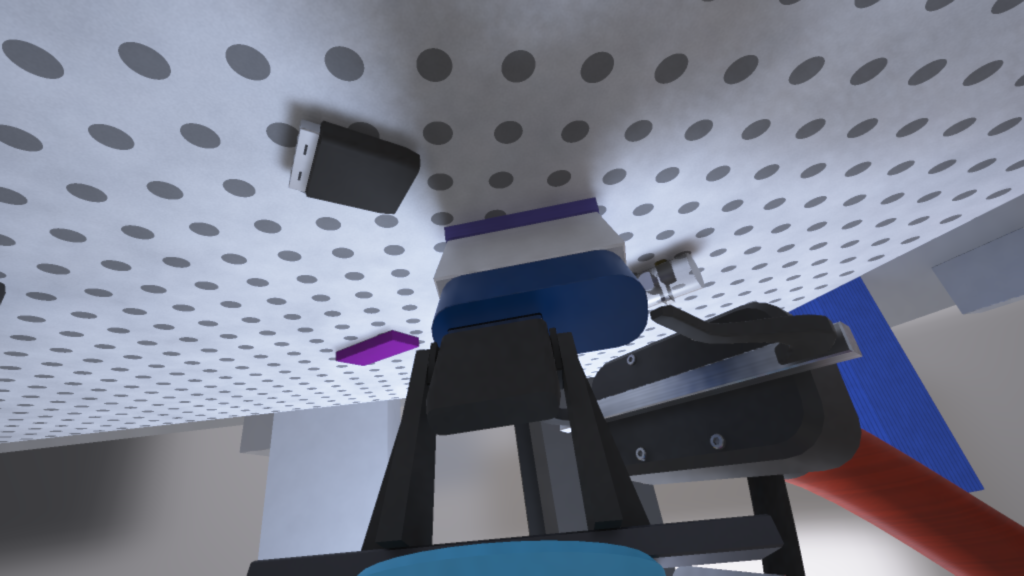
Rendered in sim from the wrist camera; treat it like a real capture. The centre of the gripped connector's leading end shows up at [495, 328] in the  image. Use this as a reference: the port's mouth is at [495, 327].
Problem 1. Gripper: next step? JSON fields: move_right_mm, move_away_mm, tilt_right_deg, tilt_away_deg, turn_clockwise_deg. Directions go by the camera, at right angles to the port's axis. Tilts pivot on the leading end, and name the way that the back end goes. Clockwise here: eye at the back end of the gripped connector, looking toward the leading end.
{"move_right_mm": 0.0, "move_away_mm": 0.1, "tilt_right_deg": 0, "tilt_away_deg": 0, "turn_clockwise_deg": 0}

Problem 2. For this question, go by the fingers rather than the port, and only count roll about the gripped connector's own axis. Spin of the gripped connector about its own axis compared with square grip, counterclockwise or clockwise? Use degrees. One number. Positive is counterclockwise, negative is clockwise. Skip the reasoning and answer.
3
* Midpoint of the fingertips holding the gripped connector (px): [495, 345]
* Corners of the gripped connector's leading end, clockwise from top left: [447, 330], [540, 314], [543, 326], [451, 342]
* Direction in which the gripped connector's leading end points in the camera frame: [0.00, -0.42, 0.91]
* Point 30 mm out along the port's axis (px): [494, 380]
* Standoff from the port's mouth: 0.9 mm
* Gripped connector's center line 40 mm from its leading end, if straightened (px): [493, 405]
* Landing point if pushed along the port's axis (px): [495, 326]
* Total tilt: 0°
